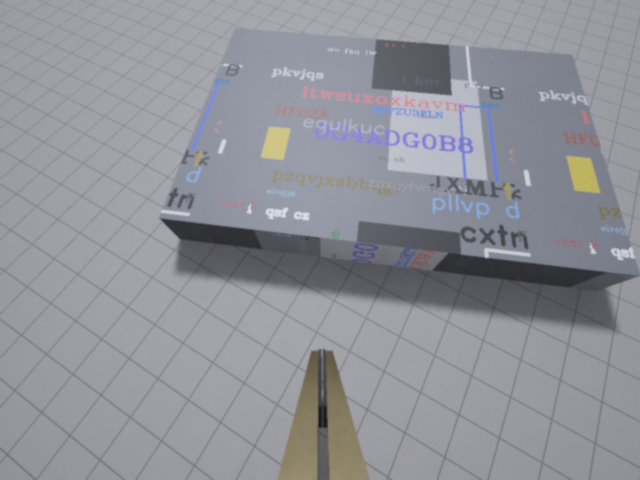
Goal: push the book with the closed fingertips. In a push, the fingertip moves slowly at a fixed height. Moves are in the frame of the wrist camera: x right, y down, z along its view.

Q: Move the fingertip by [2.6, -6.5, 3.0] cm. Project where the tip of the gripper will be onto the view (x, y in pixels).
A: [380, 186]

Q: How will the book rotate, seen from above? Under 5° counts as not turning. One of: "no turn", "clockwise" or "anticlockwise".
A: no turn

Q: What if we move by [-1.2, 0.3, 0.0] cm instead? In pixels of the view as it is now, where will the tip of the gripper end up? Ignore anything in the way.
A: [287, 366]

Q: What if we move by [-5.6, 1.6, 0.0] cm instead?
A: [159, 403]
